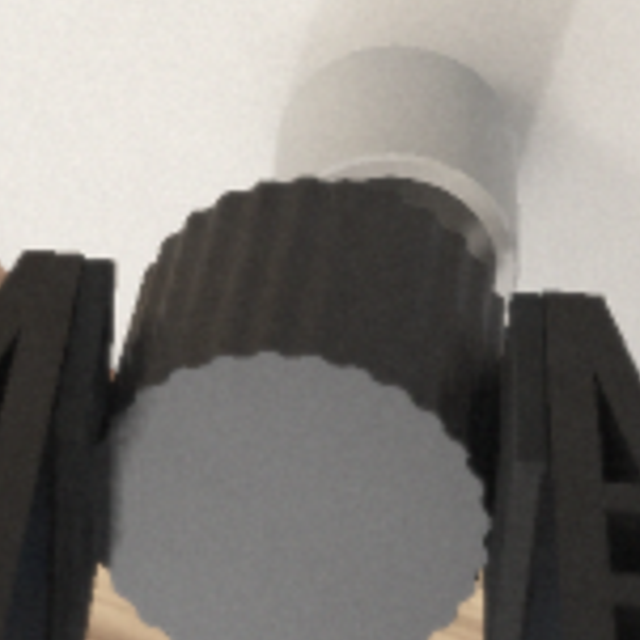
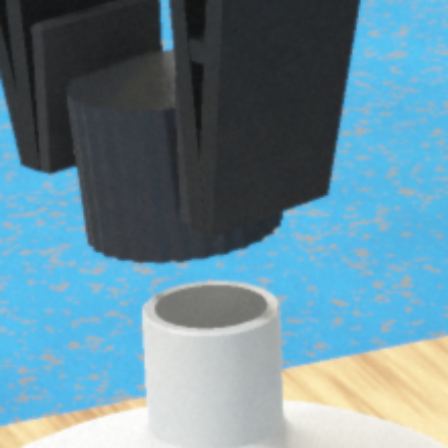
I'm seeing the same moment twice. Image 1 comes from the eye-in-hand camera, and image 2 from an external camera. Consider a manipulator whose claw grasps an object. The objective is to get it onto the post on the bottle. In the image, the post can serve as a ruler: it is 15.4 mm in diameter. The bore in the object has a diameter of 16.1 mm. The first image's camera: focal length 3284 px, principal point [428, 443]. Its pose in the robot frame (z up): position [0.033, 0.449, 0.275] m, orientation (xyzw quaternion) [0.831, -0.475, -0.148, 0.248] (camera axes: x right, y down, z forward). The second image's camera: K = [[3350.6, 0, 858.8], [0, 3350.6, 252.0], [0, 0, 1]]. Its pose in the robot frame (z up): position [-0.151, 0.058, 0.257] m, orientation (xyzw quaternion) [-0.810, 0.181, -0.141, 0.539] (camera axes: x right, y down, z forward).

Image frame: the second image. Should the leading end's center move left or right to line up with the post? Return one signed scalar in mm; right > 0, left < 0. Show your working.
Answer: Leading end at [185, 227], post at [211, 306]
Gap along the axis ≈ 8.6 mm
Pushed straight on, it lands at [188, 297]
Its miss has a component of 22.2 px left
Scale that way ≈ 8.95 px/mm
Offset = 22.2 / 8.95 = 2.5 mm
Final answer: 2.5

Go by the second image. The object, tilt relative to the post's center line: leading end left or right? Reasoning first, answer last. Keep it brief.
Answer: Leading end at [185, 227]
10 mm back along its center line: [174, 144]
If it were straight, that would be at [181, 144]
The difference has a component of 7.0 px left
At about 9.1 px/mm, that's 7.0 / 9.1 = 0.8 mm
Its rear end leans asin(0.8 / 10) = 5° that way, so its leading end points right
Final answer: Right

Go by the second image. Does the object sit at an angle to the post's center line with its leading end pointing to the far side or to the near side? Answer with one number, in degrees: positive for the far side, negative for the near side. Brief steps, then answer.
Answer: Leading end at [185, 227]
10 mm back along its center line: [174, 144]
If it were straight, that would be at [181, 144]
The difference has a component of 0.9 px to the far side
At about 3.1 px/mm, that's 0.9 / 3.1 = 0.3 mm
Its rear end leans asin(0.3 / 10) = 2° that way, so its leading end points to the near side
Final answer: -2

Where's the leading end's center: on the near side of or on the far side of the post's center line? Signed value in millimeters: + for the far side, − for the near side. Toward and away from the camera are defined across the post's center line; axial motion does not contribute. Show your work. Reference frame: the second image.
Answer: The second image: leading end at [185, 227], post at [211, 306]
The first image: leading end at [322, 338], post at [391, 268]
Let g be the gap along the axis, d the offset away from the second image's camera, and s the offset to the right in the second image
s ≈ -2.5 mm
In the second image it looks 9.0 mm out along the axis: 0.92 g + 0.39 d = 9.0
In the first image it looks 4.2 mm out along the axis: 0.51 g - 0.59 d - 0.63 s = 4.2
Solving: g = 8.5 mm, d = 2.9 mm
Final answer: 2.9
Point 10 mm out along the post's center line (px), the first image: [388, 357]
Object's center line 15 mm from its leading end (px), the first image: [291, 492]
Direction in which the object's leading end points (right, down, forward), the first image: [0.09, -0.58, 0.81]
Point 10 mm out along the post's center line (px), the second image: [207, 224]
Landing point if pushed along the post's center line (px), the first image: [328, 263]
